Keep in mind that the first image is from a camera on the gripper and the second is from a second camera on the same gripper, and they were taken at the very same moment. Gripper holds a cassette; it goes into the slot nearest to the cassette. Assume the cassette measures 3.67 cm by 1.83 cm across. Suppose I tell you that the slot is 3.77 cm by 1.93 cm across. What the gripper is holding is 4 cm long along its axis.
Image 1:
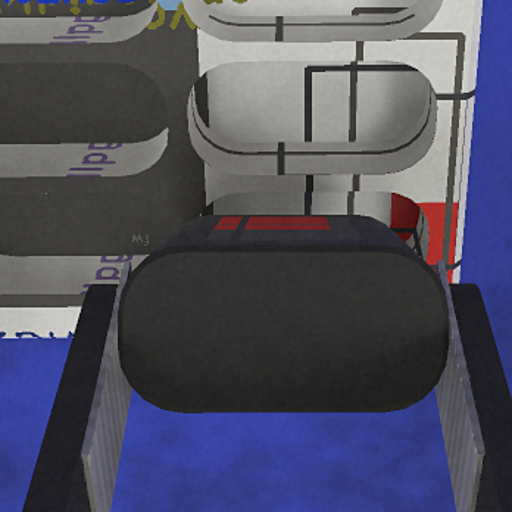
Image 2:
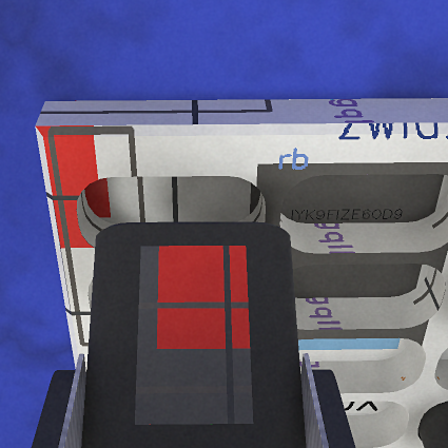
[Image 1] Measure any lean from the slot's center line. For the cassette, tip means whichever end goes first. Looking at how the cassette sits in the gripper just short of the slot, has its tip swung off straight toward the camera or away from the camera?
Its tip has swung 28.0° away from the camera.

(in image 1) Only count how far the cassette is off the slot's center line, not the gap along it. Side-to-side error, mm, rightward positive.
-4.3 mm

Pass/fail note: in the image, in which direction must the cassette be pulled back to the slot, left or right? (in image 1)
Right

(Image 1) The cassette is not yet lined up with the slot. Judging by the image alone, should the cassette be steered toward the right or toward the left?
Toward the right
